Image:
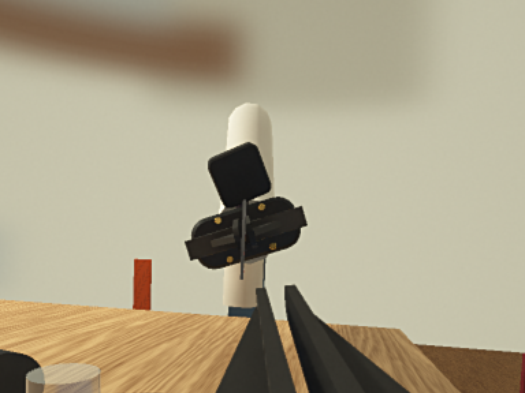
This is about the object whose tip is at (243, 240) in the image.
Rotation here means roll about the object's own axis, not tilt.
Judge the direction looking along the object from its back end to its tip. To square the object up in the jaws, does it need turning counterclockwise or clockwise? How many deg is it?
clockwise, 19°
